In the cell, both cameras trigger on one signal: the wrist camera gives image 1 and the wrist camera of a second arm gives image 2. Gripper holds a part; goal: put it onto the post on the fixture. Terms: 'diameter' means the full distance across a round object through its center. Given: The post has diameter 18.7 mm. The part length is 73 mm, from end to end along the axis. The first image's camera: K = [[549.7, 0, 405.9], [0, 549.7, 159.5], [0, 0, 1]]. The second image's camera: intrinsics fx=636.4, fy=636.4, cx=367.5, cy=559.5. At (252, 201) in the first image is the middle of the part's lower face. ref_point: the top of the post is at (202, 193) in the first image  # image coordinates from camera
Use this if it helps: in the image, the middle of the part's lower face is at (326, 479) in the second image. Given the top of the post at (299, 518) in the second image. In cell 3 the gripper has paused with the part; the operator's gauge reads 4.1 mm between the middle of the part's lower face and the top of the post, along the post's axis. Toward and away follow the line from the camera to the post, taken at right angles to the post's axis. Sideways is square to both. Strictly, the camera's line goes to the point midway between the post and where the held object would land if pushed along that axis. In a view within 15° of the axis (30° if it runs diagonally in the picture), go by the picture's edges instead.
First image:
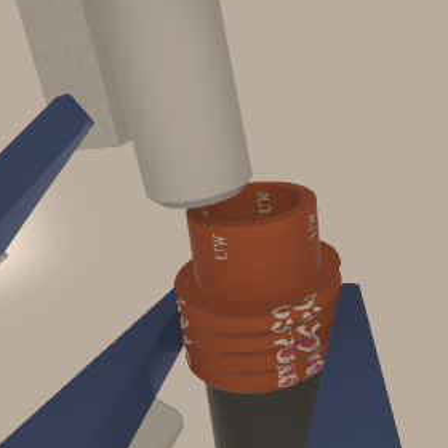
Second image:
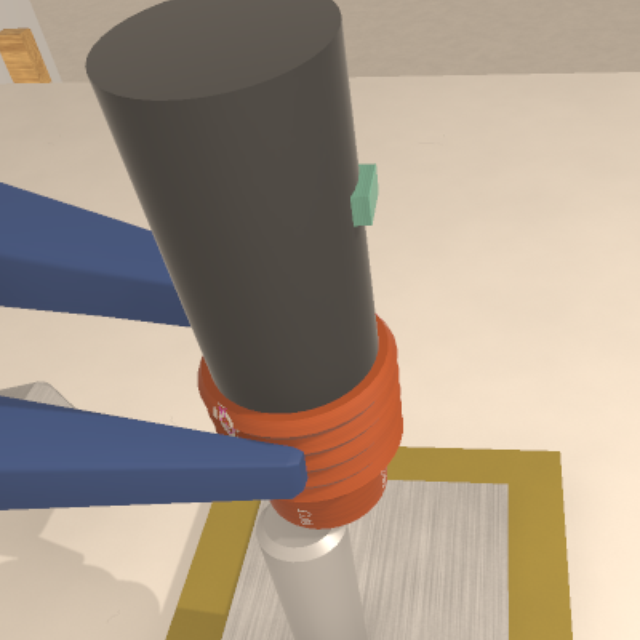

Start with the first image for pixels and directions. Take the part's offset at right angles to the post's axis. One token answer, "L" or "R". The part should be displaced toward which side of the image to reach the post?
L
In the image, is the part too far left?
No
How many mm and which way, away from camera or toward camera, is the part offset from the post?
1.3 mm away from the camera.
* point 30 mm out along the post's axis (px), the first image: (233, 331)
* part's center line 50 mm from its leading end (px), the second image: (266, 246)
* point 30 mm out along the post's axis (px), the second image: (268, 401)
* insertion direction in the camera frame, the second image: [0.08, 0.58, 0.81]
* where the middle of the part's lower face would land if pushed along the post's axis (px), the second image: (329, 493)
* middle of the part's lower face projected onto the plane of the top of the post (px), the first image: (248, 181)
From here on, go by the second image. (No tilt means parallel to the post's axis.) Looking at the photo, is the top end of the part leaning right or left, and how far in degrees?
Left, 2°
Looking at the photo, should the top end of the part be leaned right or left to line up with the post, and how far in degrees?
Right, 2°
